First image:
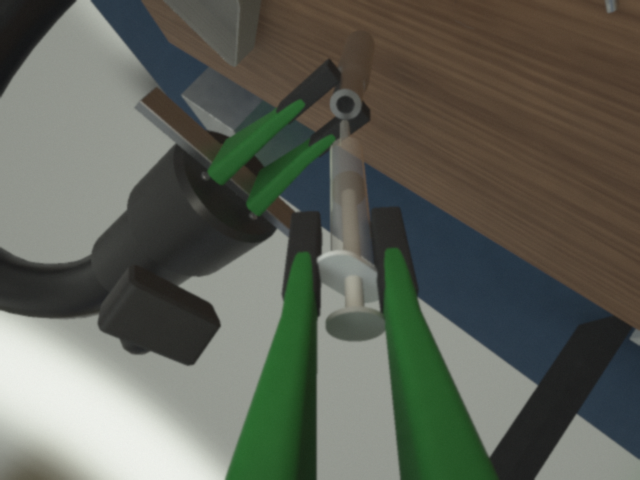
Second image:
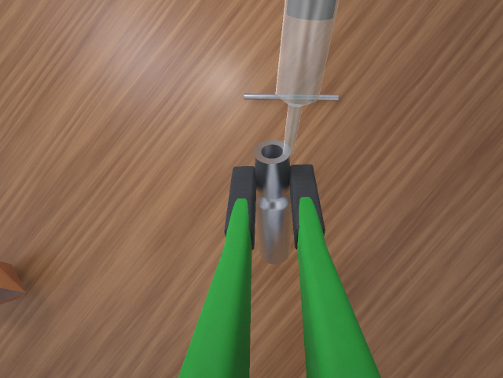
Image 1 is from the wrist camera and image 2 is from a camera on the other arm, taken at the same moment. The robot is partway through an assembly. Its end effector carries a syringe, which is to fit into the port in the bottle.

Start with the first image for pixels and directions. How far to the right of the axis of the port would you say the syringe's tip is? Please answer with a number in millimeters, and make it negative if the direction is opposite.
1.7
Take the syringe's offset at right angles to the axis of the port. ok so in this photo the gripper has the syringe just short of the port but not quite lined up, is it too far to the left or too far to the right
too far to the right
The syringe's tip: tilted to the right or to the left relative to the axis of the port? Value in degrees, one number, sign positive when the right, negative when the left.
-8
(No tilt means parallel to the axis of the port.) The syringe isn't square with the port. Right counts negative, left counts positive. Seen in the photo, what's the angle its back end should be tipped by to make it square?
8°
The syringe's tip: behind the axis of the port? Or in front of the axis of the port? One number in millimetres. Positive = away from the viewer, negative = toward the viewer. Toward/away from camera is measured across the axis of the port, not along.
7.2
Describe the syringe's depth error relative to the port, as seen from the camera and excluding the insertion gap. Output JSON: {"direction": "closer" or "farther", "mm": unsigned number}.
{"direction": "farther", "mm": 7.2}
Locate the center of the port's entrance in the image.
[345, 104]
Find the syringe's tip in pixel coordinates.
[344, 123]
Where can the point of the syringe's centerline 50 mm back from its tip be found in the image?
[348, 197]
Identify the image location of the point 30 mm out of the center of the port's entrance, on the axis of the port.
[336, 141]
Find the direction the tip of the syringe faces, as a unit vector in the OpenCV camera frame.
[0.02, -0.74, 0.67]
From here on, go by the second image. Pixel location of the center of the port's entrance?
[271, 151]
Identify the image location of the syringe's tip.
[288, 152]
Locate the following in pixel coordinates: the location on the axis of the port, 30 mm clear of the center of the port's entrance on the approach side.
[269, 73]
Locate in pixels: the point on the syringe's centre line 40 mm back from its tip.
[307, 26]
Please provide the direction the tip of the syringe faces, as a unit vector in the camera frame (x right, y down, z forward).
[-0.04, 0.74, 0.67]
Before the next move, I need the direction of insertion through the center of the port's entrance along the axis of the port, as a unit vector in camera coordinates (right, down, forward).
[0.07, 0.68, 0.73]
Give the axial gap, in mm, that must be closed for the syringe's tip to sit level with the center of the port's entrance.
2.9 mm
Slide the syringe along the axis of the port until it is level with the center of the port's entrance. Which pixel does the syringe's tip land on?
[287, 159]
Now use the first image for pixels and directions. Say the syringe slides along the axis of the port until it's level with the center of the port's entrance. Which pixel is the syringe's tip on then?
[345, 120]
